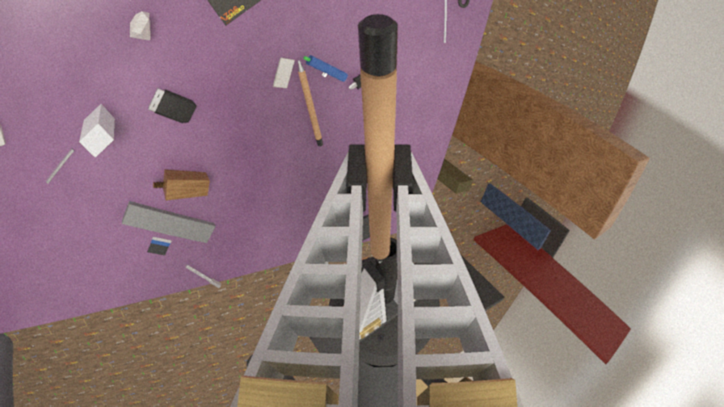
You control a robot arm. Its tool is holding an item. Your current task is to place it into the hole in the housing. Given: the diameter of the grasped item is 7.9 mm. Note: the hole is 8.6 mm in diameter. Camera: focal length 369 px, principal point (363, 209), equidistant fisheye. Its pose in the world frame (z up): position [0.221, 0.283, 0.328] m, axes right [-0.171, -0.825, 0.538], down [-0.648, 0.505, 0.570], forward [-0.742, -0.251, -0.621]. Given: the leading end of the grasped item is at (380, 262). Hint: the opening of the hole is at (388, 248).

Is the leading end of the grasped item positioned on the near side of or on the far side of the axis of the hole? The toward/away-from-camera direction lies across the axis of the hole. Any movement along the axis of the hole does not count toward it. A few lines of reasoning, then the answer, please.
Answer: Leading end at (380, 262), hole at (388, 248)
Gap along the axis ≈ 0.4 mm
Pushed straight in, it lands at (380, 262)
Its miss has a component of 14.1 px to the near side
Scale that way ≈ 1.98 px/mm
Offset = 14.1 / 1.98 = 7.1 mm
Final answer: Near side
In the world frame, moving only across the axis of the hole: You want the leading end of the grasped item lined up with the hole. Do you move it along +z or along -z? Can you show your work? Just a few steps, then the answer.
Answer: Move right ≈ 3.7 mm, along [-0.15, -0.79, 0.59]
Move to the far side ≈ 7.2 mm, along [0.19, -0.61, -0.77]
z: 3.7 × 0.59 + 7.2 × -0.77 = -3.4 mm
Final answer: -z
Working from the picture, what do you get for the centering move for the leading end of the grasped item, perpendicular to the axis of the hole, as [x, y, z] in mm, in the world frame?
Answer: [0.8, -7.3, -3.3]
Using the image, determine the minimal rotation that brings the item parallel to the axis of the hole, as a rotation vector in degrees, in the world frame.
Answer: [0, -1, 0]
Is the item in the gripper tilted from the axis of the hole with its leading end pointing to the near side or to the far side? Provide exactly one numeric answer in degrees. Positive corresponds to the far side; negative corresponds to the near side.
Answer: -1
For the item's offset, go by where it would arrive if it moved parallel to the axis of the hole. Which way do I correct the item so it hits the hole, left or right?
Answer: right
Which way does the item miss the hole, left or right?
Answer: left
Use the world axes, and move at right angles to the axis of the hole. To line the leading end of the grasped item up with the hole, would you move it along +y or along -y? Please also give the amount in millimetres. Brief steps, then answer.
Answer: Move right ≈ 3.7 mm, along [-0.15, -0.79, 0.59]
Move to the far side ≈ 7.2 mm, along [0.19, -0.61, -0.77]
y: 3.7 × -0.79 + 7.2 × -0.61 = -7.3 mm
Final answer: -y, 7.3 mm
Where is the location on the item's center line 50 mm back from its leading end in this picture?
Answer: (379, 206)
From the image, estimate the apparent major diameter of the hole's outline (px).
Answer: 18 px
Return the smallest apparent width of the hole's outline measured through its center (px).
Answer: 17 px
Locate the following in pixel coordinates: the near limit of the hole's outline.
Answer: (388, 257)
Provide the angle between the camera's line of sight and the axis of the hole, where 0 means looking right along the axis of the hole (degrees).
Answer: 23°
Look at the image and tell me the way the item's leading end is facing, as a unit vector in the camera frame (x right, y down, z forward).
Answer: [0.04, 0.51, 0.86]
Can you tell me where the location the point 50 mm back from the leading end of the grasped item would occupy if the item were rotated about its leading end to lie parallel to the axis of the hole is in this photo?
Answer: (380, 208)
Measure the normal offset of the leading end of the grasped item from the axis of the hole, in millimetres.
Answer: 8.0 mm
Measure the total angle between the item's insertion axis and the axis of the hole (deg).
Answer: 1°
